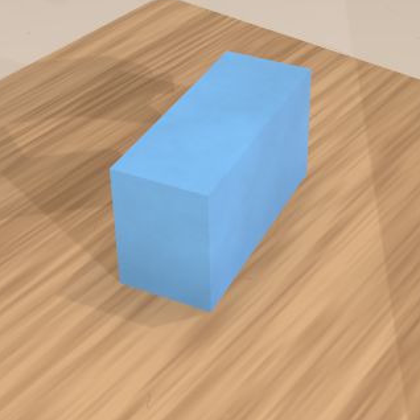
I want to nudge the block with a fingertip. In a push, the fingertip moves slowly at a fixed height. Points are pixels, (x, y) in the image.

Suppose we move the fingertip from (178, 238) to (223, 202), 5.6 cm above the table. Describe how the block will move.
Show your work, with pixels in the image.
In the image, it goes mostly right.
The center of mass is at (219, 171). Projected to the push's height, it's at (219, 137).
The push's line passes below the center of mass.
Pushing right, below the center of mass, turns it counterclockwise.
Answer: It slides, and turns counterclockwise by about 10° (seen from above).
